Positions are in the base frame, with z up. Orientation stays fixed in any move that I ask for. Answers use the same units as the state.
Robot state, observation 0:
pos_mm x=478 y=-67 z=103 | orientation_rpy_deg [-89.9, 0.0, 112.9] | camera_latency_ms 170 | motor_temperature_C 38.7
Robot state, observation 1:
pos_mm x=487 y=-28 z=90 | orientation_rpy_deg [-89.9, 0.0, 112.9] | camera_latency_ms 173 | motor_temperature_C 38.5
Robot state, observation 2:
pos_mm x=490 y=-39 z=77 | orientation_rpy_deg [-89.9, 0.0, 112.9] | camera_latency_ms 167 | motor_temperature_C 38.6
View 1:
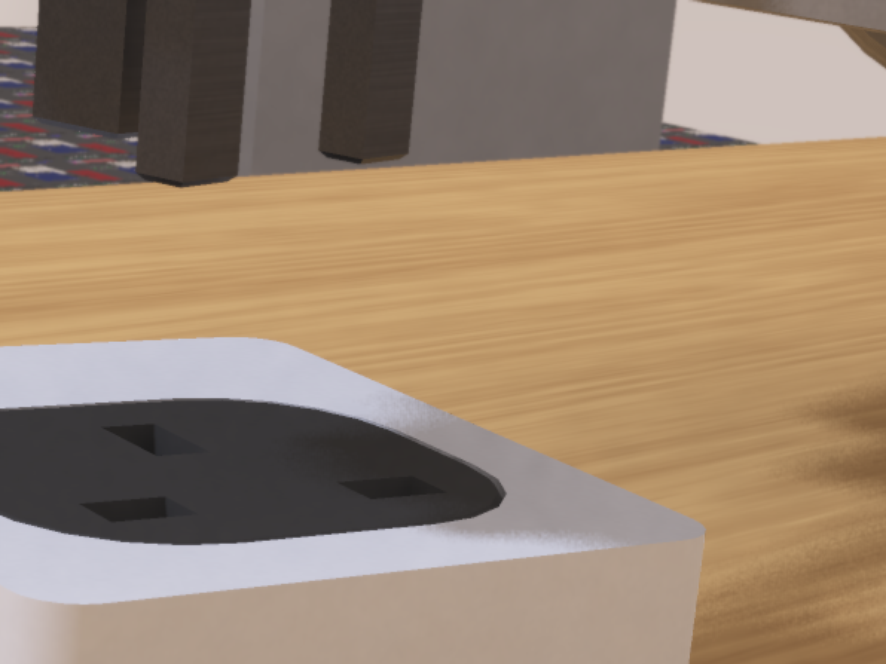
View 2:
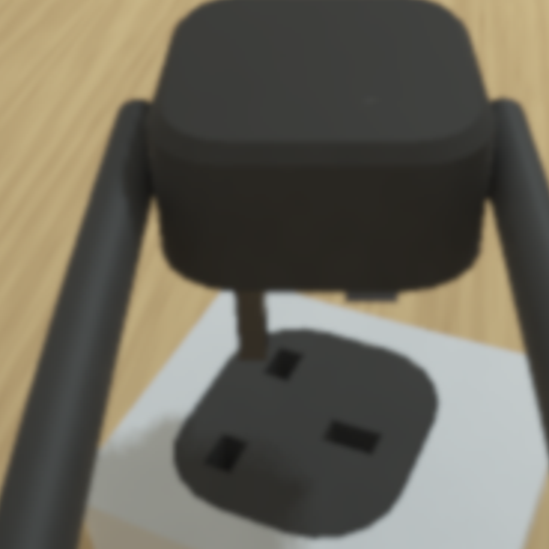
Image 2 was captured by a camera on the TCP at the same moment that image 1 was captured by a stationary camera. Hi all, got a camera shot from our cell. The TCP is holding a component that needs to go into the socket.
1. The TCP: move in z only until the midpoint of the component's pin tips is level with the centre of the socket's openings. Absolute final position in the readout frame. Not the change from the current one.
x=490 y=-39 z=52

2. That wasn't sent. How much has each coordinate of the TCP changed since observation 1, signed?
x=3 y=-11 z=-13
